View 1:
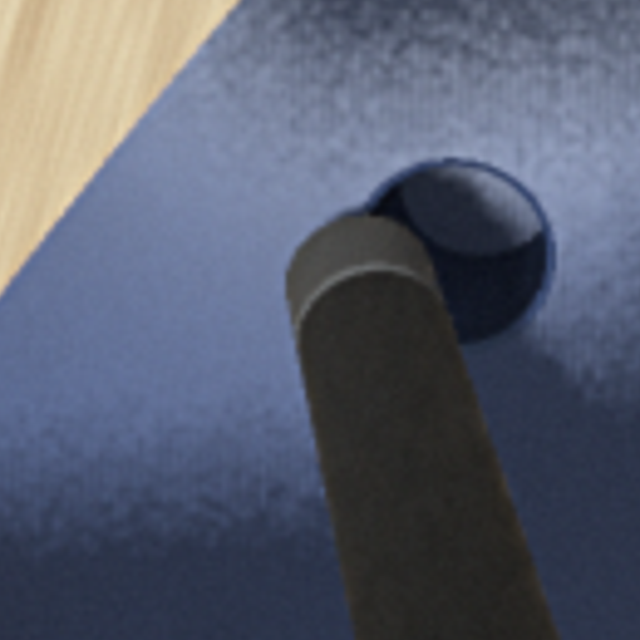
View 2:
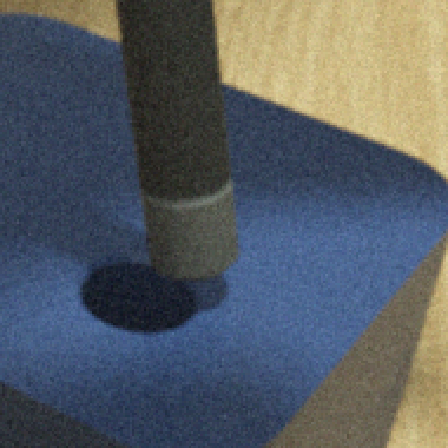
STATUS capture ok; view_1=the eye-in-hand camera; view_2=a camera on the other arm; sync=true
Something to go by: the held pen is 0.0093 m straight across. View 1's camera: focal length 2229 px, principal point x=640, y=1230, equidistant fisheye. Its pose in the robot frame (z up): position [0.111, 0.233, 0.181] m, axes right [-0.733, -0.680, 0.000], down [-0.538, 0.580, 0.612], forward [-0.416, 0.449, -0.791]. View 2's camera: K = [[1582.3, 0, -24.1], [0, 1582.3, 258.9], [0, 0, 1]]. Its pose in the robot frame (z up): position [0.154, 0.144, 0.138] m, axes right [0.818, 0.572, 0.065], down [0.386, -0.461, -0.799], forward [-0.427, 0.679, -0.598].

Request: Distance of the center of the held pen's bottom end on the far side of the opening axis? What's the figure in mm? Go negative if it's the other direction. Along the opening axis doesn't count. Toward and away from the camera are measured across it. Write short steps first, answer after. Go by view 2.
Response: View 2: leading end at x=195, y=264, opening at x=138, y=292
View 1: leading end at x=357, y=276, opening at x=451, y=258
Let g be the gap along the axis, d the offset away from view 2's camera, and s the offset to the right in view 2
s ≈ 5.3 mm
In view 2 it looks 3.8 mm out along the axis: 0.8 g + 0.6 d - 0.01 s = 3.8
In view 1 it looks 3.0 mm out along the axis: 0.23 g + 0.97 d + 0.02 s = 3.0
Solving: g = 3.1 mm, d = 2.2 mm
Answer: 2.2
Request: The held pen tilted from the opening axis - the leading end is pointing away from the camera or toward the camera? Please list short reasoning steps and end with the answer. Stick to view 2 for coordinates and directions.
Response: If it were straight, the held pen would be seen about 54° from end-on
It's seen about 61° from end-on
Its rear end leans 61 - 54 = 7° away from the camera, so its leading end points toward the camera
Answer: Toward
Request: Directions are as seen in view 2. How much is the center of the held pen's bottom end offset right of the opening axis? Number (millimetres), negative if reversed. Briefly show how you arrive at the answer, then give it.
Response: Leading end at x=195, y=264, opening at x=138, y=292
Gap along the axis ≈ 3.2 mm
Pushed straight in, it lands at x=190, y=289
Its miss has a component of 50.8 px right
Scale that way ≈ 9.59 px/mm
Offset = 50.8 / 9.59 = 5.3 mm
Answer: 5.3
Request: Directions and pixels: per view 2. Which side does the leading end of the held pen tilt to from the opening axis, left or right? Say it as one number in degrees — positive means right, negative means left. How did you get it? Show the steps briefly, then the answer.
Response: Leading end at x=195, y=264
20 mm back along its center line: x=174, y=88
If it were straight, that would be at x=225, y=99
The difference has a component of 52.4 px left
At about 10.34 px/mm, that's 52.4 / 10.34 = 5.1 mm
Its rear end leans asin(5.1 / 20) = 15° that way, so its leading end points right
Answer: 15
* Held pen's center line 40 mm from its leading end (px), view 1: x=443, y=594
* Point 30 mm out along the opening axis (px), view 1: x=407, y=383
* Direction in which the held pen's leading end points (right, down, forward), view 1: [-0.21, -0.73, 0.65]
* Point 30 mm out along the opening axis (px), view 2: x=178, y=40
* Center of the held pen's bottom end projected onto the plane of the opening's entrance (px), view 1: x=363, y=265
